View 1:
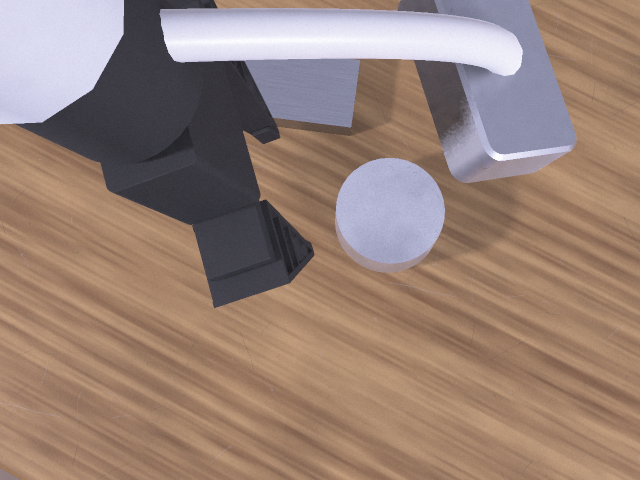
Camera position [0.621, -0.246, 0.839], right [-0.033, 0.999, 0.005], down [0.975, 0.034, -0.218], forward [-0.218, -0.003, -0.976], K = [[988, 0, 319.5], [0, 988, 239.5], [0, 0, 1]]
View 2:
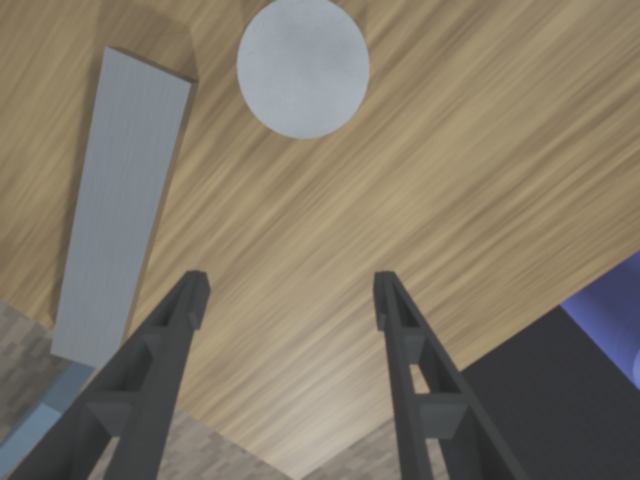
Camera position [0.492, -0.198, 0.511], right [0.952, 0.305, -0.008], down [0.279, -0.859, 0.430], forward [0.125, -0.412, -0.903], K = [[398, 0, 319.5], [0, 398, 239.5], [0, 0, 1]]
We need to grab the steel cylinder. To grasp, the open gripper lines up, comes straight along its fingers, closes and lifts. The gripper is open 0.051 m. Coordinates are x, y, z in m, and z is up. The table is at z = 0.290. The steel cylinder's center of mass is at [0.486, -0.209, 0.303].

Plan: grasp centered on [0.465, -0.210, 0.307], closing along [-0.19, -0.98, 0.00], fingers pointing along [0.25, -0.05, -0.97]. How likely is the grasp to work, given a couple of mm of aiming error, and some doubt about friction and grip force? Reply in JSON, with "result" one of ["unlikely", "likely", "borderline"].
{"result": "unlikely"}
